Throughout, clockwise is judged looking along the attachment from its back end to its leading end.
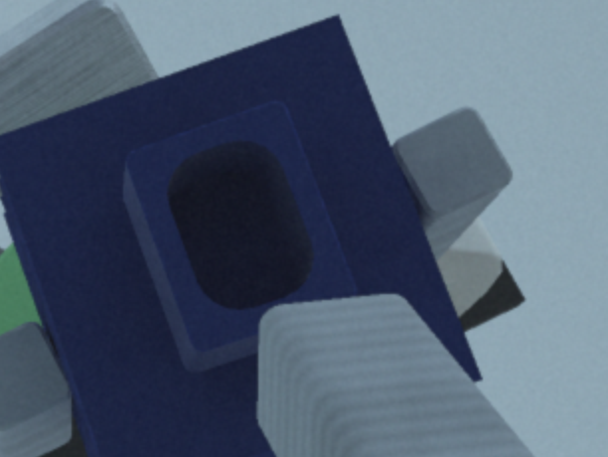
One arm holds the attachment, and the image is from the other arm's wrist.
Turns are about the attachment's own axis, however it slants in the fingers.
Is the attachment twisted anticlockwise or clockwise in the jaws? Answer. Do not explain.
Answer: Anticlockwise

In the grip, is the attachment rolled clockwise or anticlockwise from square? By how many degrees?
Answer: Anticlockwise, 7.6°
